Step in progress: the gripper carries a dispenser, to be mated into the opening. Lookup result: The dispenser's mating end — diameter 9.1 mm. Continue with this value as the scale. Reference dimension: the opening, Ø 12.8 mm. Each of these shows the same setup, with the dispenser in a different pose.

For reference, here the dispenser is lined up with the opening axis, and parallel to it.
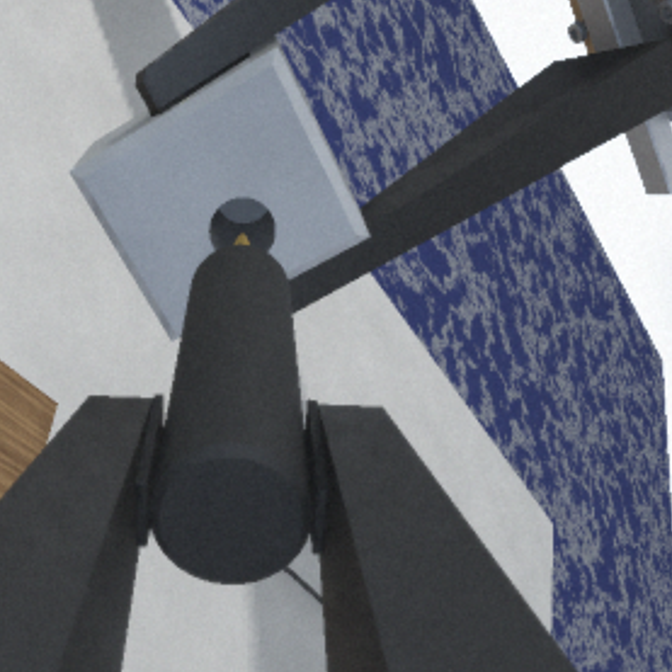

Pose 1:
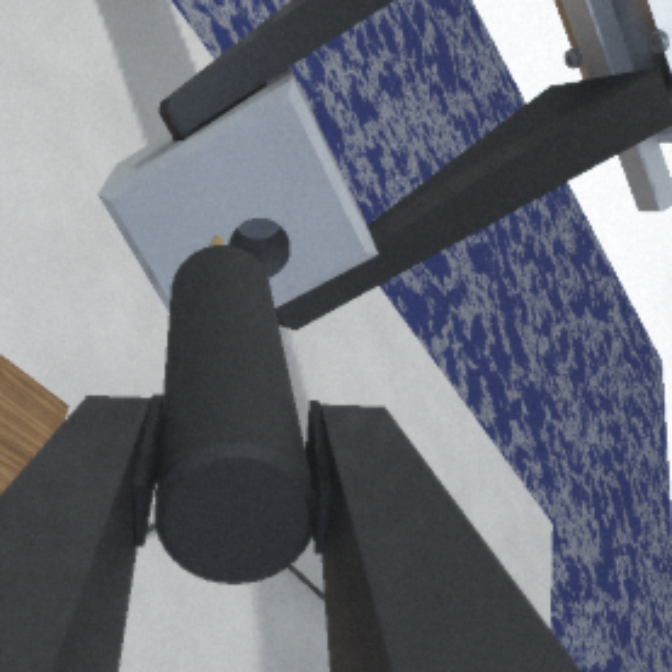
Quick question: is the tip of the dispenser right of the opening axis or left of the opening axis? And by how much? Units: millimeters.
8.1 mm left
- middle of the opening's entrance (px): (259, 249)
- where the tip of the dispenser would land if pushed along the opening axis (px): (220, 217)
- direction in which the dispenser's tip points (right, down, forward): [-0.01, -0.48, 0.88]

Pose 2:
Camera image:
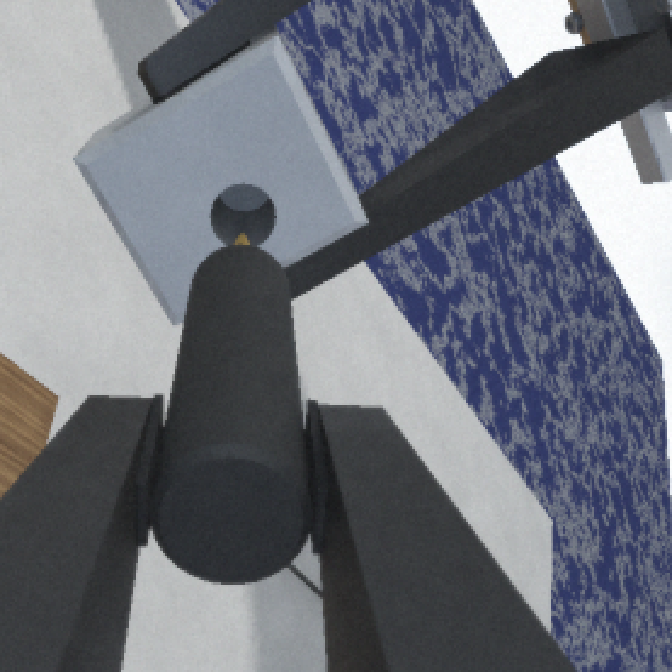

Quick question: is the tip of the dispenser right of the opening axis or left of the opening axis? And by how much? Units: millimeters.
0.1 mm left
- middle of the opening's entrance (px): (243, 217)
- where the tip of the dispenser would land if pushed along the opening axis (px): (242, 225)
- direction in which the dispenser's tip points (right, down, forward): [0.04, -0.48, 0.88]

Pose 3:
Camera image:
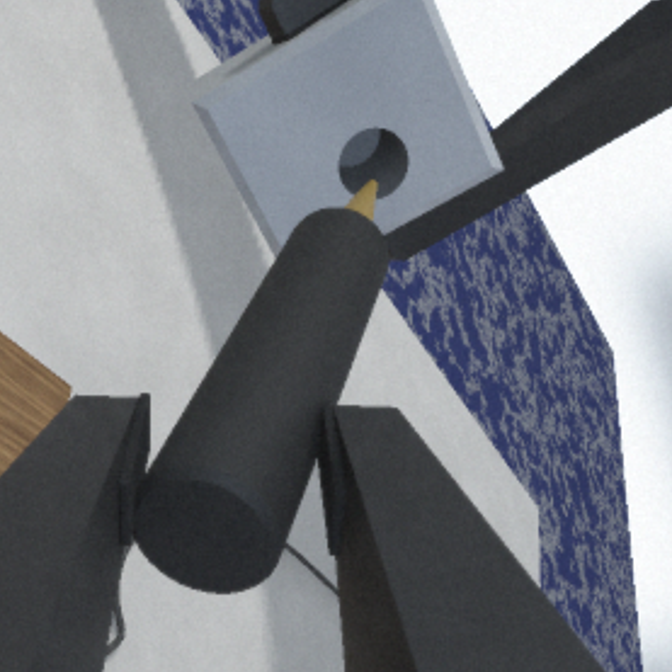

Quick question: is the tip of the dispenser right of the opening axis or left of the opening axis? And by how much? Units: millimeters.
1.0 mm left
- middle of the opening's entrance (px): (373, 164)
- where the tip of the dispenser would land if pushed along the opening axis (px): (366, 177)
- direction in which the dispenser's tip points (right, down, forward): [0.29, -0.57, 0.77]

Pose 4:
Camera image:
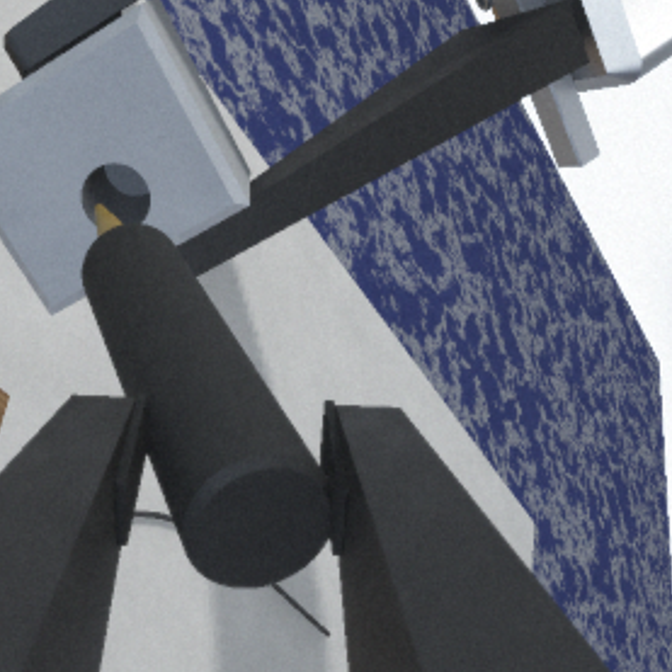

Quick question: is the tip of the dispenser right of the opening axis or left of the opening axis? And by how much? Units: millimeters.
2.6 mm left
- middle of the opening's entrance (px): (115, 199)
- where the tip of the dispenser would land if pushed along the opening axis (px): (101, 205)
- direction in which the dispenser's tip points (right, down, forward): [-0.24, -0.53, 0.82]

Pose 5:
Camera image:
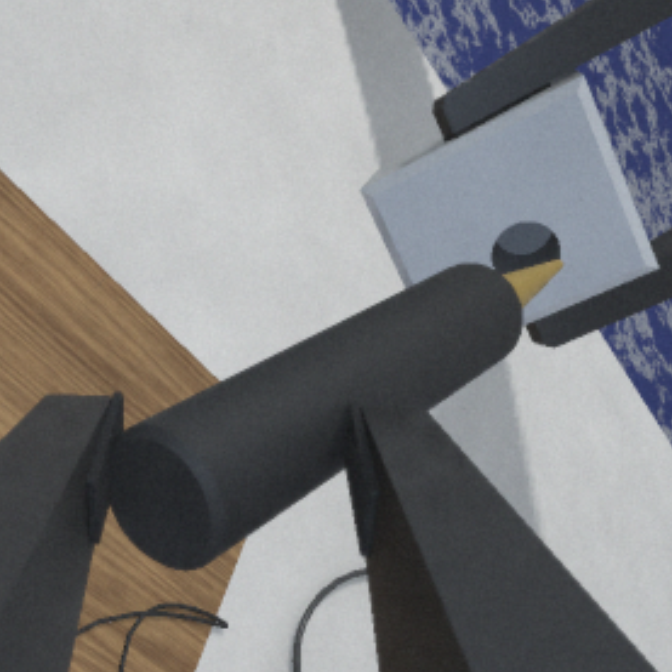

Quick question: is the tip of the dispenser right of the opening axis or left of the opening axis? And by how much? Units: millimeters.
4.4 mm right
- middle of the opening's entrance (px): (525, 255)
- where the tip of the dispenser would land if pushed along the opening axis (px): (552, 238)
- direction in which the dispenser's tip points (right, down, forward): [0.62, -0.38, 0.69]

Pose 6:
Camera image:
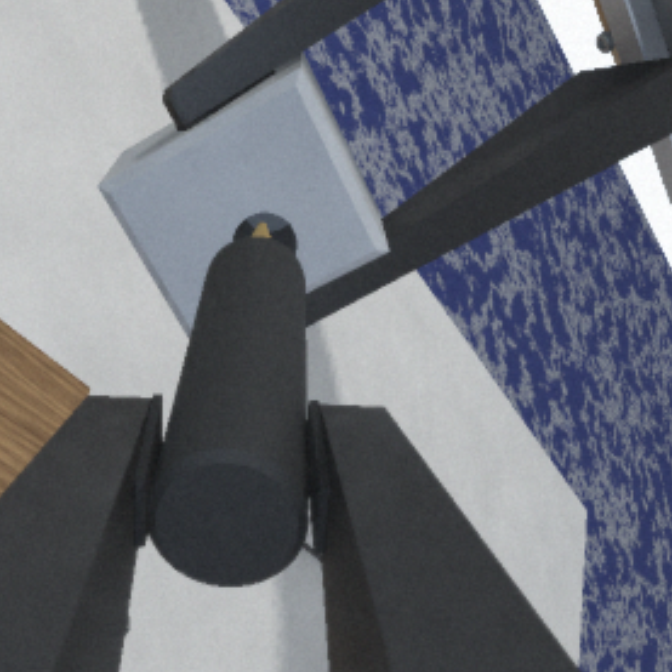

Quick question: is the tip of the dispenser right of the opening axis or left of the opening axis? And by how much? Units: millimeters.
0.8 mm left
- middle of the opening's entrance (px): (264, 245)
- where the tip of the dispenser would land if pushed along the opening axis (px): (263, 213)
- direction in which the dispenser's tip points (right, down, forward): [0.08, -0.50, 0.86]

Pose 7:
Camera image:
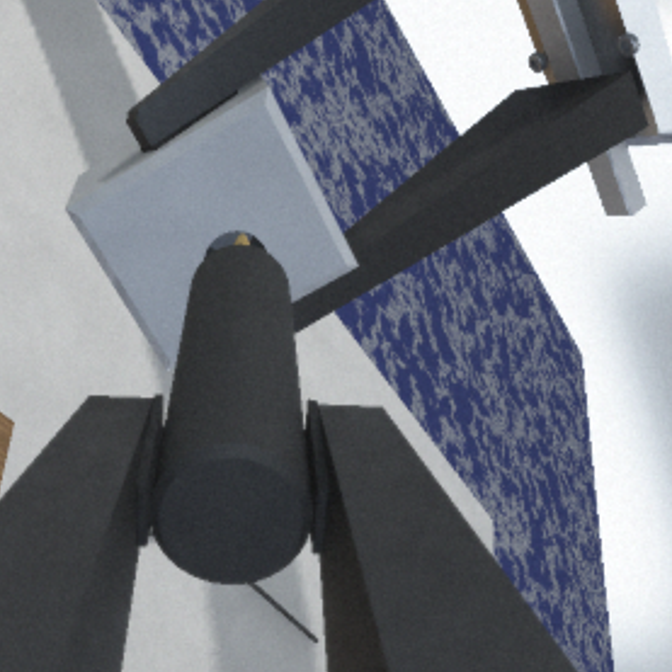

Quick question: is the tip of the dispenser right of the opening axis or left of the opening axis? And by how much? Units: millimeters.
2.2 mm right
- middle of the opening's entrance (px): (236, 263)
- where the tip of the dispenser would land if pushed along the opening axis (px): (239, 228)
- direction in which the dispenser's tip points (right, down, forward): [0.04, -0.48, 0.88]
